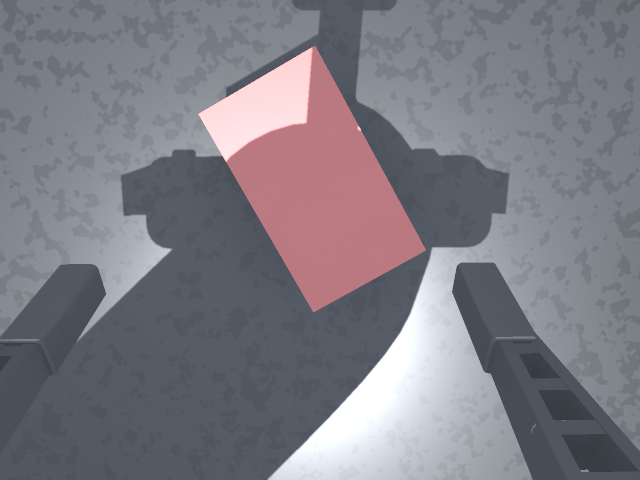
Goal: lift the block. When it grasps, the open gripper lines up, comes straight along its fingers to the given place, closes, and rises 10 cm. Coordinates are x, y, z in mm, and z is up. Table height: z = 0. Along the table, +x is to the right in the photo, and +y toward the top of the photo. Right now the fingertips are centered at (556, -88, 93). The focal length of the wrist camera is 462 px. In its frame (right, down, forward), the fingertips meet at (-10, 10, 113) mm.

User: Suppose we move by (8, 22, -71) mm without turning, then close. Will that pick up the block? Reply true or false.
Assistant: true

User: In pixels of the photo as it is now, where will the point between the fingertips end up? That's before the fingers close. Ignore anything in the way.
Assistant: (312, 187)

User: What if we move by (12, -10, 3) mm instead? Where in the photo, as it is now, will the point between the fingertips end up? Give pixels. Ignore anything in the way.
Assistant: (327, 323)

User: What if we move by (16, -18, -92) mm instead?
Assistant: (331, 278)

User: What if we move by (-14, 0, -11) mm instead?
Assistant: (230, 270)

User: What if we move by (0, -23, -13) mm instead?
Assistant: (283, 351)

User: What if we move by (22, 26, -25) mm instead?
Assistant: (360, 173)

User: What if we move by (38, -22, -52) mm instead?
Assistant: (397, 310)

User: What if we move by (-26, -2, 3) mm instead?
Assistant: (168, 288)

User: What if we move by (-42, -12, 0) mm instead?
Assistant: (109, 327)
